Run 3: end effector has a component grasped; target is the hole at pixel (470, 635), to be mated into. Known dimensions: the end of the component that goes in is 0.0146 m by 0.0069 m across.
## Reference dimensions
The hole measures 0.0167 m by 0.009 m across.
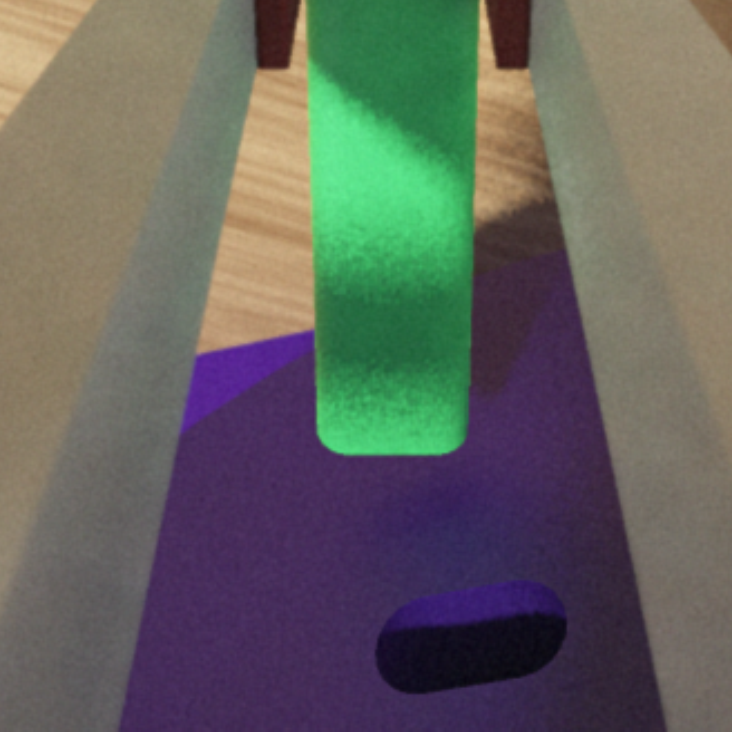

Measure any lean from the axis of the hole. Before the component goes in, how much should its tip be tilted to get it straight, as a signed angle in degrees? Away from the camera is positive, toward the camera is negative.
-5°
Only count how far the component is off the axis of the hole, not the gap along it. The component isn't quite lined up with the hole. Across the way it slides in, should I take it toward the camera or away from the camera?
toward
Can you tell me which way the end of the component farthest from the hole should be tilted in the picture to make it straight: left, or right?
Left
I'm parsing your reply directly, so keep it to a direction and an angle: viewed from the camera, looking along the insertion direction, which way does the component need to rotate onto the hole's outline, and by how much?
clockwise 2°
